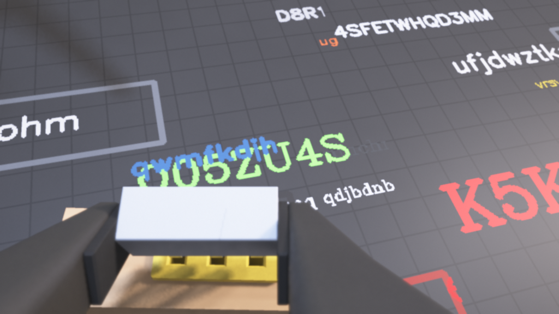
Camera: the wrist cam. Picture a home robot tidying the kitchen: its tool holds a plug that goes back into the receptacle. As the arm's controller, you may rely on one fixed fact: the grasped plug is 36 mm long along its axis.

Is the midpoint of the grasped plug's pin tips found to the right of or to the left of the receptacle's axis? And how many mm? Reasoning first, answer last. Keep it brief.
Bottom at (216, 251), receptacle at (217, 257)
Gap along the axis ≈ 4.6 mm
Pushed straight in, it lands at (217, 258)
Its miss has a component of 0.0 px right
Scale that way ≈ 3.31 px/mm
Offset = 0.0 / 3.31 = 0.0 mm
Final answer: 0.0 mm
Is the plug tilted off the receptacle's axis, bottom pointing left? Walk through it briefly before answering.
Bottom at (216, 251)
30 mm back along its center line: (201, 220)
If it were straight, that would be at (212, 200)
The difference has a component of 12.4 px left
At about 4.11 px/mm, that's 12.4 / 4.11 = 3.0 mm
Its back end leans asin(3.0 / 30) = 6° that way, so its bottom points right
Final answer: No
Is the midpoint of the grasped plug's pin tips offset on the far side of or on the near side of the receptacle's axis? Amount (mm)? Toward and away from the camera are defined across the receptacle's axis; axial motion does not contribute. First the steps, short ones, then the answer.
Bottom at (216, 251), receptacle at (217, 257)
Gap along the axis ≈ 4.6 mm
Pushed straight in, it lands at (217, 258)
Its miss has a component of 1.1 px to the near side
Scale that way ≈ 3.05 px/mm
Offset = 1.1 / 3.05 = 0.4 mm
Final answer: Near side, 0.4 mm
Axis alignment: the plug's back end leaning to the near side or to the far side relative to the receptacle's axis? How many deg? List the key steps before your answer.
If it were straight, the plug would be seen about 25° from end-on
It's seen about 16° from end-on
Its back end leans 25 - 16 = 9° to the near side, so its bottom points to the far side
Final answer: Near side, 9 degrees
